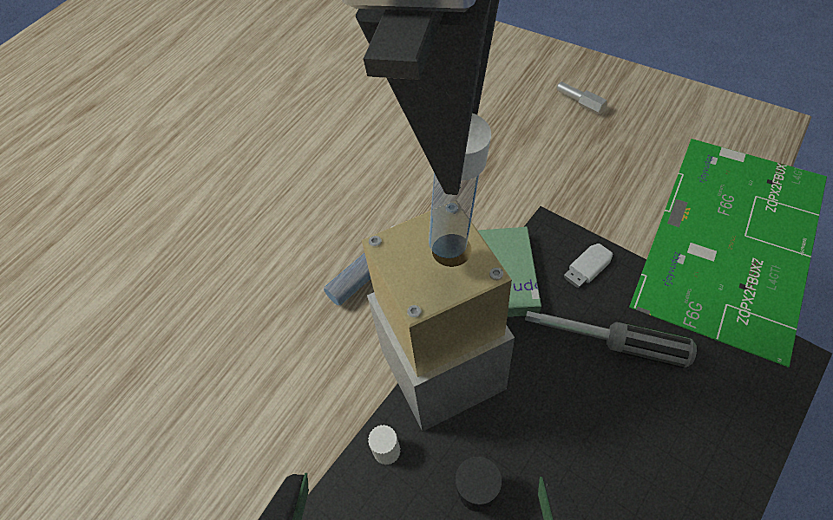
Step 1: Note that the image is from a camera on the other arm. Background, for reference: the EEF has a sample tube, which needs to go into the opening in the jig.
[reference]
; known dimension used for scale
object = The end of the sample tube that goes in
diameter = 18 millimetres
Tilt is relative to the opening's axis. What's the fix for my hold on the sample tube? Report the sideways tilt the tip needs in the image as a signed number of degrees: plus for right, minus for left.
5.3°
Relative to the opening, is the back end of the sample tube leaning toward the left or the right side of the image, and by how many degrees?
Toward the right side, 5.3 degrees
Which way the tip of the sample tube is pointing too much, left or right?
It points too much to the left.
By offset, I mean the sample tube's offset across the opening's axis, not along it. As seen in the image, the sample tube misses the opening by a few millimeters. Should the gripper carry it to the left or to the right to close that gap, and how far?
To the right, 1.8 mm
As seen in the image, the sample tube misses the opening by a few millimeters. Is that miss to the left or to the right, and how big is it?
To the left, 1.8 mm
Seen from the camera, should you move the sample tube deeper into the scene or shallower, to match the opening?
Deeper
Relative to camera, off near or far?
Near
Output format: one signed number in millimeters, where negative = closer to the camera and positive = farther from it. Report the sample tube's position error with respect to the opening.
-7.7
